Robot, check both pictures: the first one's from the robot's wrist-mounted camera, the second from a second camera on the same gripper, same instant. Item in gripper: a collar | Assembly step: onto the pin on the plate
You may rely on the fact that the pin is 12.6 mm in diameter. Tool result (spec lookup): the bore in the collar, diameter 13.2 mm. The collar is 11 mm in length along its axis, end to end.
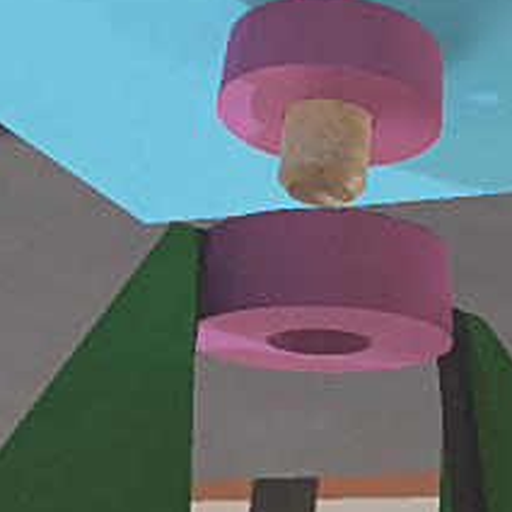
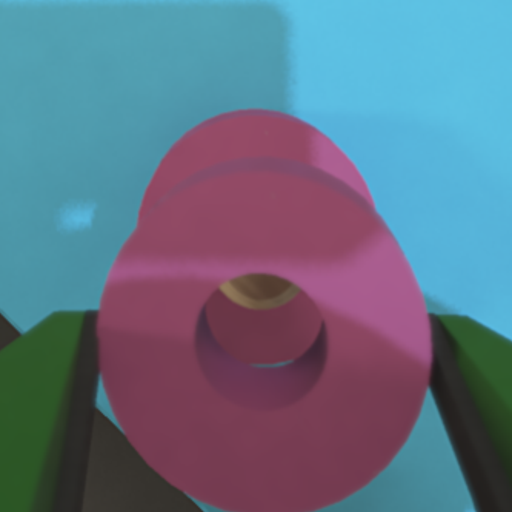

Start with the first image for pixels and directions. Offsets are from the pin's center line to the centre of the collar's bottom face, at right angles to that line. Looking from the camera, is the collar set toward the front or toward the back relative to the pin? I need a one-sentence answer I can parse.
It is set toward the front.
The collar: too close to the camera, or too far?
Too close
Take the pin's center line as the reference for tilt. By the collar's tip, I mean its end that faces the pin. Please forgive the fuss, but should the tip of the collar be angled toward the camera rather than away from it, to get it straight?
No
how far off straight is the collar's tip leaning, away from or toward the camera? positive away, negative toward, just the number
-2°
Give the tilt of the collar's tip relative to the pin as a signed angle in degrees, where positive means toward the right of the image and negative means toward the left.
-4°
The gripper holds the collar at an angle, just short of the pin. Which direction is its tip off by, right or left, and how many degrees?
Left, 4 degrees
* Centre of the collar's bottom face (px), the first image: [322, 250]
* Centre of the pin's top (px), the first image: [320, 194]
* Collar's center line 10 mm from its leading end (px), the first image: [319, 333]
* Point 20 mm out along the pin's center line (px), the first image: [304, 350]
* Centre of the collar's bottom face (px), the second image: [264, 306]
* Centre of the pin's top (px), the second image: [261, 260]
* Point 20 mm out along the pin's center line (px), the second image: [269, 314]
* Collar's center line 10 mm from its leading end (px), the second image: [261, 337]
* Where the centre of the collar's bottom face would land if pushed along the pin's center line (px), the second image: [260, 283]
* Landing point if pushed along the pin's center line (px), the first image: [328, 187]
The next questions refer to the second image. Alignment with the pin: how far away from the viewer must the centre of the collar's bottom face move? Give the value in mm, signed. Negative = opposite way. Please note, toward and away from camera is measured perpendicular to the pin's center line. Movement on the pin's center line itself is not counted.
-2.7
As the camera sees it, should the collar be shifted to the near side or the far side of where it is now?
the near side
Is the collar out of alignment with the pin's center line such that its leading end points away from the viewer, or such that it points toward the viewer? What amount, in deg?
Away, 1°
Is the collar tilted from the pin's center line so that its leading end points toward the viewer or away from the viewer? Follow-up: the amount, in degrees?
Away, 1°
